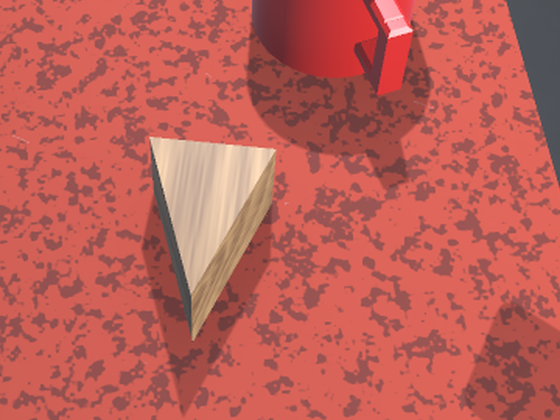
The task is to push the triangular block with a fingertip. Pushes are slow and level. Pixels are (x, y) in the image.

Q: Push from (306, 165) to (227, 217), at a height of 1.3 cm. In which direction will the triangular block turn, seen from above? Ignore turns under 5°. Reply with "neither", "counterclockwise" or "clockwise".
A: neither
